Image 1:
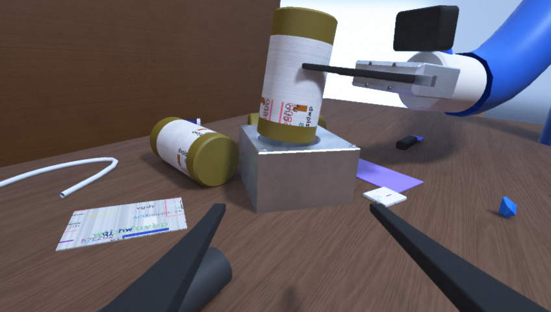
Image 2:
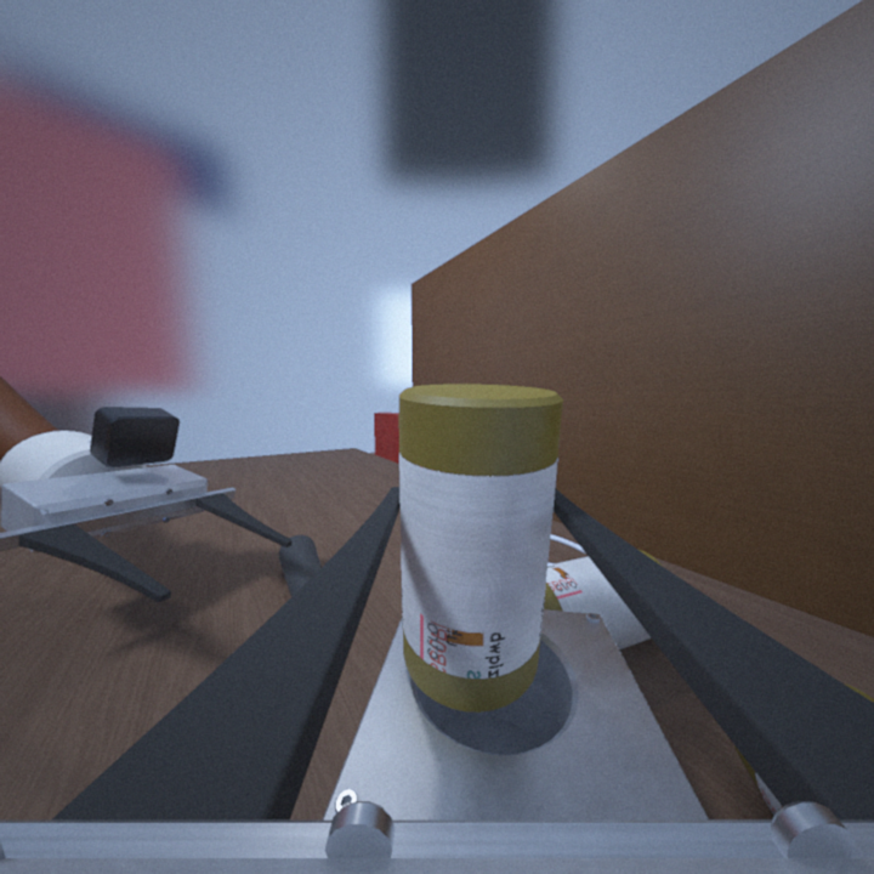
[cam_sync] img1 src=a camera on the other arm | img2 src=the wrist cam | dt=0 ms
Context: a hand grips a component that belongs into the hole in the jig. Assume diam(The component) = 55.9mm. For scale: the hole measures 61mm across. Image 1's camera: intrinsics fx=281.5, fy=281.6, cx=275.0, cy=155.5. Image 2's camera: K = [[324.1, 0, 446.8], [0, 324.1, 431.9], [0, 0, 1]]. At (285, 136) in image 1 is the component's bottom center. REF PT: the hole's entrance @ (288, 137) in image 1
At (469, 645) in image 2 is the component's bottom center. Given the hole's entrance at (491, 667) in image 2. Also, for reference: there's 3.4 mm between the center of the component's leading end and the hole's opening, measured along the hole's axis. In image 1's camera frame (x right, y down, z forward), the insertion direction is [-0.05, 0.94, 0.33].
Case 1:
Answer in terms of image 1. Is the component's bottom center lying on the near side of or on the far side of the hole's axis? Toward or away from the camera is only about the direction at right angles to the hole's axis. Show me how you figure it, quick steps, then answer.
Image 1: bottom at (285, 136), hole at (288, 137)
Image 2: bottom at (469, 645), hole at (491, 667)
Let g be the gap along the axis, d the offset away from image 1's camera, and s the offset to the right in image 1
s ≈ -2.9 mm
In image 1 it looks 0.5 mm out along the axis: 0.96 g + 0.26 d = 0.5
In image 2 it looks -9.2 mm across the axis (right is positive): 0.95 d - 0.31 s = -9.2
Solving: g = 3.4 mm, d = -10.6 mm
Answer: Near side

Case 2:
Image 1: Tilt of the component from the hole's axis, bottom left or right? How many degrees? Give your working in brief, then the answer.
Bottom at (285, 136)
50 mm back along its center line: (294, 83)
If it were straight, that would be at (288, 83)
The difference has a component of 5.7 px right
At about 1.1 px/mm, that's 5.7 / 1.1 = 5.2 mm
Its tail end leans asin(5.2 / 50) = 6° that way, so its bottom points left
Answer: Left, 6 degrees

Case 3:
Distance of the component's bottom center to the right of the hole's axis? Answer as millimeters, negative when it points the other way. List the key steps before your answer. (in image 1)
Bottom at (285, 136), hole at (288, 137)
Gap along the axis ≈ 3.4 mm
Pushed straight in, it lands at (285, 139)
Its miss has a component of 3.0 px left
Scale that way ≈ 1.02 px/mm
Offset = 3.0 / 1.02 = 2.9 mm
Answer: -2.9

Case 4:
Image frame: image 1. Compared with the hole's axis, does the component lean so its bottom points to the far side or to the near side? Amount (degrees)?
Near side, 4 degrees
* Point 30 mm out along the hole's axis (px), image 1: (290, 107)
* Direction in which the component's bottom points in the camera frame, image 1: [-0.16, 0.95, 0.26]
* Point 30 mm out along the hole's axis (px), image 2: (492, 596)
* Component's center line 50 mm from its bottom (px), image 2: (473, 539)
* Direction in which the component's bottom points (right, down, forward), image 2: [-0.02, 0.98, 0.22]
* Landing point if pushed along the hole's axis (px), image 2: (469, 653)

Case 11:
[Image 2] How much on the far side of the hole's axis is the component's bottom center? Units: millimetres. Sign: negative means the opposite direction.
6.4

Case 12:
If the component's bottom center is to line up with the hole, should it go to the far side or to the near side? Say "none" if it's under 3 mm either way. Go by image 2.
Near side
